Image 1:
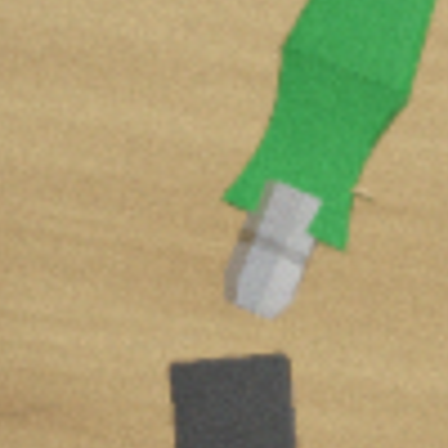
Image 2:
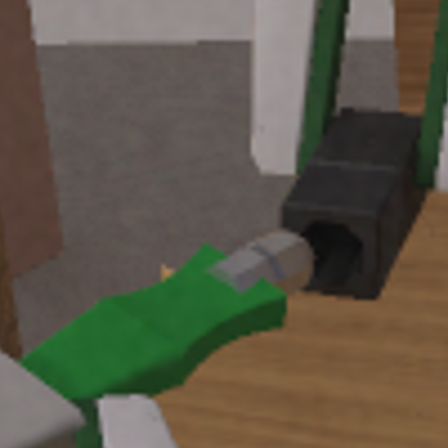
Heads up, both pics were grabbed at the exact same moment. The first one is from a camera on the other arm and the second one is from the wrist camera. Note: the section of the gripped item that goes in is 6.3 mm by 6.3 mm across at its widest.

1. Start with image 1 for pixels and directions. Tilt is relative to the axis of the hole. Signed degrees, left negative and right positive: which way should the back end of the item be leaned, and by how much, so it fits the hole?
-27°
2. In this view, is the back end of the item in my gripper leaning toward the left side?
No
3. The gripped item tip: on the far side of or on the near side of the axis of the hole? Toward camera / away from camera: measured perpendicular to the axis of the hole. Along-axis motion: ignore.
Near side
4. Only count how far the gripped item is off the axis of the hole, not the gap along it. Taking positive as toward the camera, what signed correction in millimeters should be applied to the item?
-1.9 mm
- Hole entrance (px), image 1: [230, 357]
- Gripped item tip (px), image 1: [249, 311]
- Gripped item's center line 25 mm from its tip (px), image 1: [359, 40]
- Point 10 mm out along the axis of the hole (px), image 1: [220, 244]
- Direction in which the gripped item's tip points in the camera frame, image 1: [-0.38, 0.91, 0.12]
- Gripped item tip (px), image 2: [298, 254]
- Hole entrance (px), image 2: [328, 253]
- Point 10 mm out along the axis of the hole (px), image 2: [302, 302]
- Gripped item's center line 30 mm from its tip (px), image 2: [76, 378]
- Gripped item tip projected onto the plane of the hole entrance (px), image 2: [308, 236]
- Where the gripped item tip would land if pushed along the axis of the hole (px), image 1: [253, 355]
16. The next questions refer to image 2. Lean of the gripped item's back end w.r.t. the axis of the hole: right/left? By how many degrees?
Left, 24 degrees
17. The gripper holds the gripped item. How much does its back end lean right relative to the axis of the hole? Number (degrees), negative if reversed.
-24
